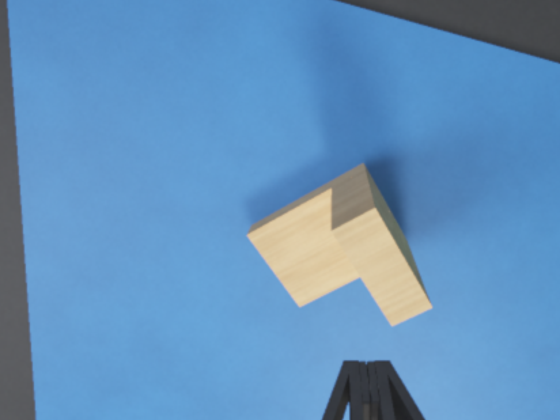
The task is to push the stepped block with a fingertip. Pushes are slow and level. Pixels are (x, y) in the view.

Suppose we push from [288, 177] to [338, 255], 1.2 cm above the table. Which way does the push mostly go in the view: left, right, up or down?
down

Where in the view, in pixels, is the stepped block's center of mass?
[353, 240]

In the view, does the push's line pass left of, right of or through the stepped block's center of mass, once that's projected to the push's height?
Left of it

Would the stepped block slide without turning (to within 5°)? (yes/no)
no
